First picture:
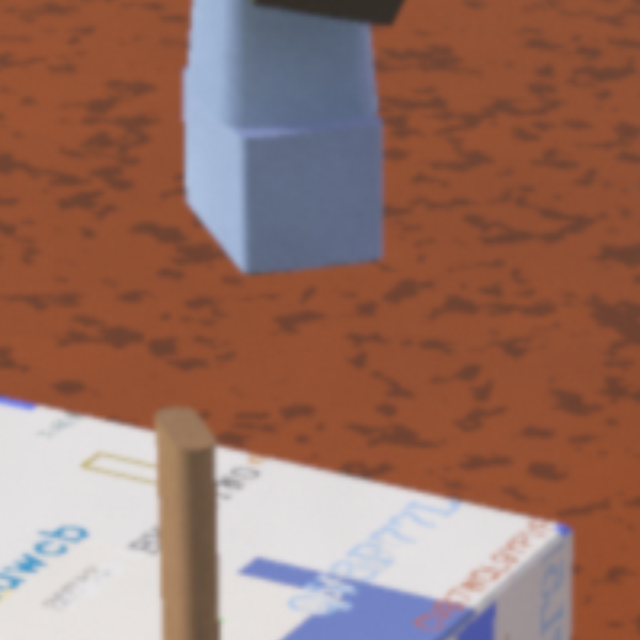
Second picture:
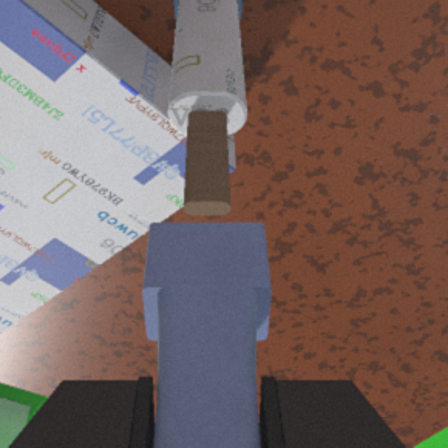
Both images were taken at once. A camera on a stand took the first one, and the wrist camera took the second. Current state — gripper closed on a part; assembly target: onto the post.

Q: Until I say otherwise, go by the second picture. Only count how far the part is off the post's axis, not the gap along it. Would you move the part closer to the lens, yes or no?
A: No
